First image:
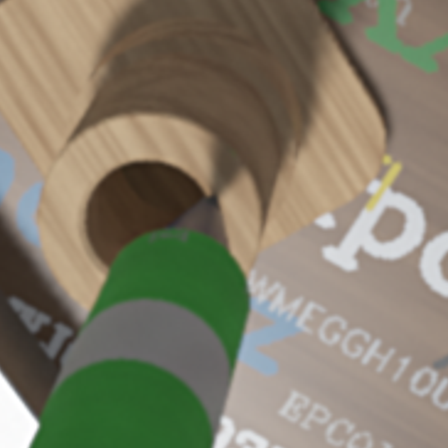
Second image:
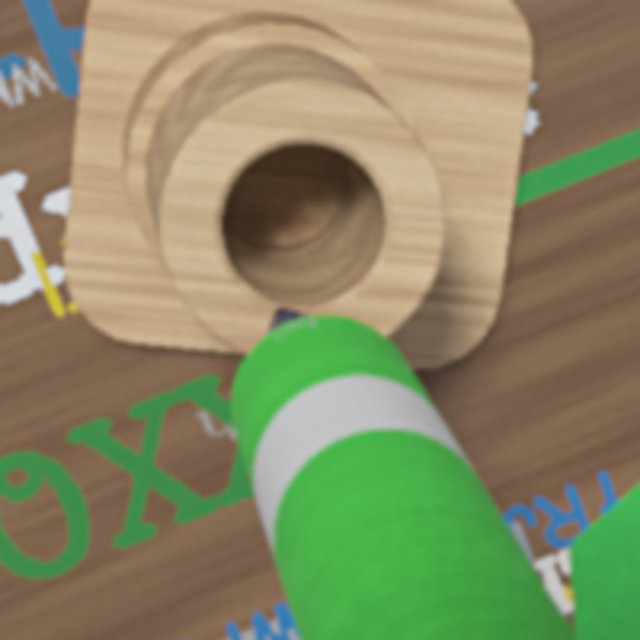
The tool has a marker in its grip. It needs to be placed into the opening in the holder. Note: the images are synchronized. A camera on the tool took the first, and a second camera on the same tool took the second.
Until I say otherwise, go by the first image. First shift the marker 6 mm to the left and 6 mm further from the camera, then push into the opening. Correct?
Yes. It's already straight, so go ahead.
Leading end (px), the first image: x=212, y=200
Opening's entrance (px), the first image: x=147, y=224
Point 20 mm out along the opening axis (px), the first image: x=125, y=278
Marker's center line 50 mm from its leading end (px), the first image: x=158, y=350
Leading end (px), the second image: x=282, y=314
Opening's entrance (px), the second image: x=304, y=226
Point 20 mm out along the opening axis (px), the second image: x=328, y=267
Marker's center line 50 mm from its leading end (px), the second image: x=345, y=451
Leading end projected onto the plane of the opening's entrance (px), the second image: x=281, y=312
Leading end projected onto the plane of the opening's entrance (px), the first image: x=213, y=197
